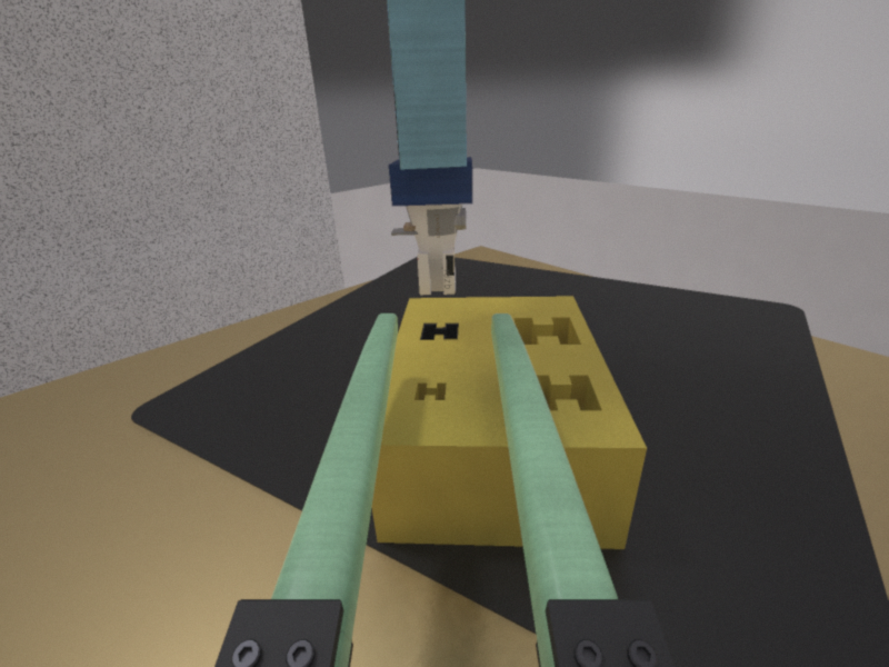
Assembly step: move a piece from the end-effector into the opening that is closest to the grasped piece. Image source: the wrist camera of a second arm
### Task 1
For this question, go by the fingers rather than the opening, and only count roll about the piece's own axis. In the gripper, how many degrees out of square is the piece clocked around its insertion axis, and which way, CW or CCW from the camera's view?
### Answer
8° CW
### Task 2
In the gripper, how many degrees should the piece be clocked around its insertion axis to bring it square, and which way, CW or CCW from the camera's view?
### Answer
8° CCW
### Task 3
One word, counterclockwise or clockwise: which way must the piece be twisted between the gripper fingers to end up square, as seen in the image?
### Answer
counterclockwise
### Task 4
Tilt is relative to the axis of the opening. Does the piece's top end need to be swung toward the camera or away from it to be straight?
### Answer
The top end needs to be swung toward the camera.
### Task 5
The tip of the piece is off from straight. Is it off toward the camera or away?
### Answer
toward
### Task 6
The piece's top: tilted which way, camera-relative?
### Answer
Away from the camera.
